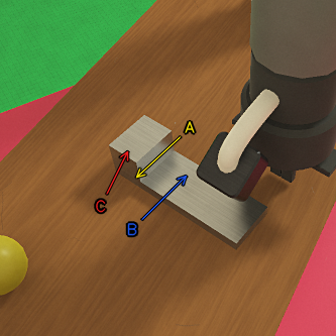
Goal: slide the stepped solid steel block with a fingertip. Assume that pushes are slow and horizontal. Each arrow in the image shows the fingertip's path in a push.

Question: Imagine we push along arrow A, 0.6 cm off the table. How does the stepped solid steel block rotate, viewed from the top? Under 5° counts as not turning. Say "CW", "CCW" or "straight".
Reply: CCW
